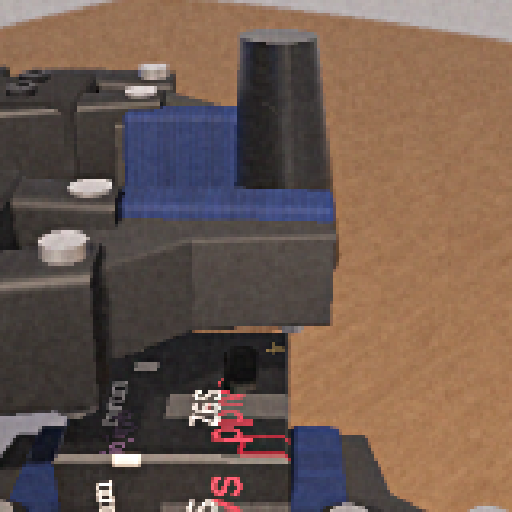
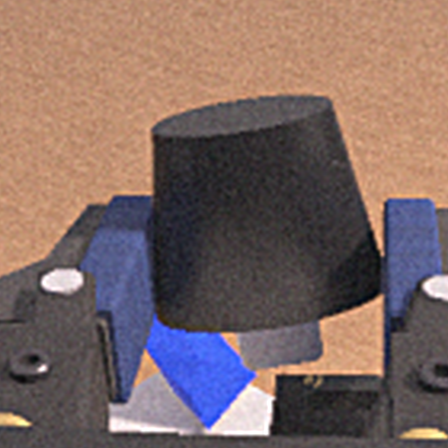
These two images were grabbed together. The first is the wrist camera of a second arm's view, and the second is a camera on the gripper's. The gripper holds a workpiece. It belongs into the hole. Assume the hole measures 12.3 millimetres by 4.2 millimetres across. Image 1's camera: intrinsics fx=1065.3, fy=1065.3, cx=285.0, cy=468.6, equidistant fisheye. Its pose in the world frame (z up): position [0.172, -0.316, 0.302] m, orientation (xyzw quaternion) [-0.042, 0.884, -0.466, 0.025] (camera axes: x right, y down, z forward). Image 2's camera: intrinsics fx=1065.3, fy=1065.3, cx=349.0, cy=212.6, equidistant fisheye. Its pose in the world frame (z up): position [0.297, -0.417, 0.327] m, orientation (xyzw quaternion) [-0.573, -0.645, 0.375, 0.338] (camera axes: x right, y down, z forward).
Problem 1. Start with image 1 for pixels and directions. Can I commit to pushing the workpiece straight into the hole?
Not yet. Swing the workpiece's tail end 2° to the right and 6° nearer to the camera, pivoting on its tip. Twist it 8° clockwise, as seen from its tail end. Shift the workpiece 6.0 mm to the left and 9.3 mm nearer to the camera. Then push it straight in.
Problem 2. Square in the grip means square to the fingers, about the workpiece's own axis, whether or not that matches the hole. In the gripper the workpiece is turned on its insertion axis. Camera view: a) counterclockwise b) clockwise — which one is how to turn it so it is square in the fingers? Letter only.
b
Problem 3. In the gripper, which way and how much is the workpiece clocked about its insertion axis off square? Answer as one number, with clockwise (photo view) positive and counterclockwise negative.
-8°
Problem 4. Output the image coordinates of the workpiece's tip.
(287, 319)
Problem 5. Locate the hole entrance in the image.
(240, 368)
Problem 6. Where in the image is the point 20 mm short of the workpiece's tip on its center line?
(282, 167)
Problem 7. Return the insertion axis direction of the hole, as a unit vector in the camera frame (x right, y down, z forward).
[-0.01, 0.83, 0.56]
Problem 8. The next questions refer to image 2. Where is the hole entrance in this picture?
(352, 400)
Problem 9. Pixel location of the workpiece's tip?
(283, 359)
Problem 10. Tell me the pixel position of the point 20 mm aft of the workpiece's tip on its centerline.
(261, 233)
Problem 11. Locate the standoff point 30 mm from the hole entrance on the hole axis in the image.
(353, 196)
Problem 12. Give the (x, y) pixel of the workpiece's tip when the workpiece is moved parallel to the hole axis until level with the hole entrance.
(283, 372)
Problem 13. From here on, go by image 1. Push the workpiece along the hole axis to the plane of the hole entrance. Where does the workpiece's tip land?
(287, 333)
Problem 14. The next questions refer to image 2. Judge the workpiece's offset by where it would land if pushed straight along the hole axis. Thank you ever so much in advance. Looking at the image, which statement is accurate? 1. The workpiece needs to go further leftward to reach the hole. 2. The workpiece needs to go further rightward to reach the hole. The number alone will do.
2
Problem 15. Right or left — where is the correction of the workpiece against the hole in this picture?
Right
